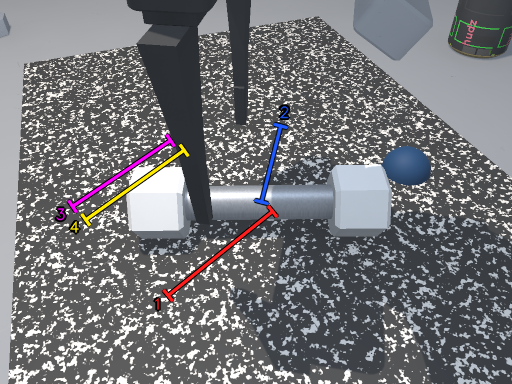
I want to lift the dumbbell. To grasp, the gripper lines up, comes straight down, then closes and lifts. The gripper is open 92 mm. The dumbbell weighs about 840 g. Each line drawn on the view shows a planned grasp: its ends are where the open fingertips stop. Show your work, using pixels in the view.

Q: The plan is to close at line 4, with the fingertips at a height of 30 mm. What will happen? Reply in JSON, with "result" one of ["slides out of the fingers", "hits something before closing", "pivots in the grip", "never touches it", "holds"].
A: Open fingertips: (85, 219) and (184, 150)
Way in: clear.
The fingers overlap it by 14 mm from their tips.
They meet a corner or a slope.
That's too steep for friction to hold.
Answer: {"result": "slides out of the fingers"}
